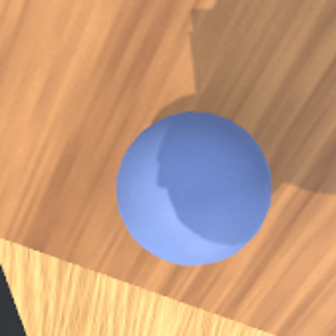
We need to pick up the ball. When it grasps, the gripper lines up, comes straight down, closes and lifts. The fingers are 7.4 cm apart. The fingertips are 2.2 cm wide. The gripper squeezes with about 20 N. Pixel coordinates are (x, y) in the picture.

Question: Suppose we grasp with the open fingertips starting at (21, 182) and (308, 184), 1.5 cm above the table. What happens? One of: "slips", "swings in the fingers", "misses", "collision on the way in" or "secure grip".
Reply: secure grip
